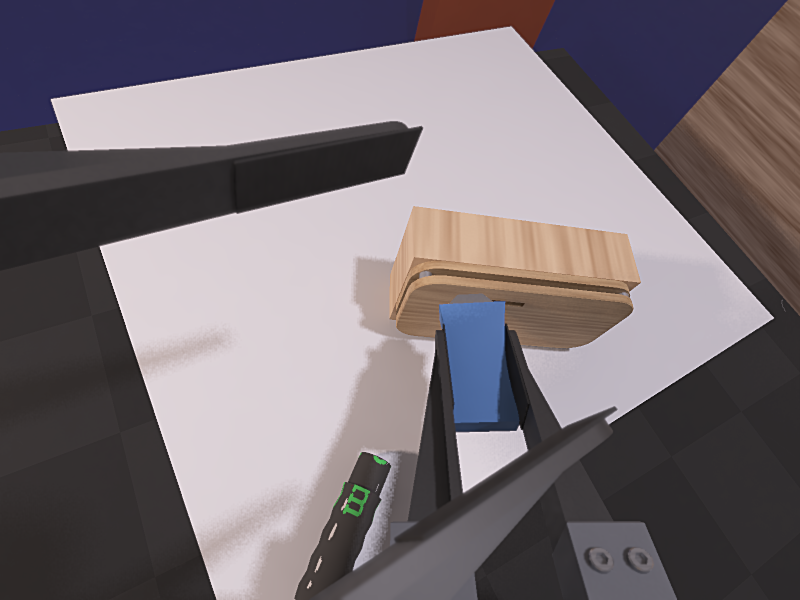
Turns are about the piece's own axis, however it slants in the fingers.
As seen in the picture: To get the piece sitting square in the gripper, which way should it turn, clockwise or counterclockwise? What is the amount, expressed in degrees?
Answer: clockwise, 5.7°
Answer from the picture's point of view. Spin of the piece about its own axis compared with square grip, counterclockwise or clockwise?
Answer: counterclockwise
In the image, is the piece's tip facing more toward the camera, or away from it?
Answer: away
